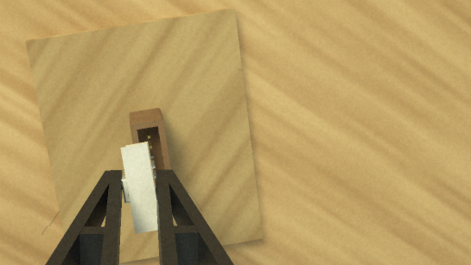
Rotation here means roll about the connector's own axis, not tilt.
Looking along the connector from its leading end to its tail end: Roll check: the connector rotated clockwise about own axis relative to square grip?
Yes
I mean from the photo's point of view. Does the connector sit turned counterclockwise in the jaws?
Yes
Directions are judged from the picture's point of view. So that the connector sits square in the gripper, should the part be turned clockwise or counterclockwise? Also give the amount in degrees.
10 degrees clockwise
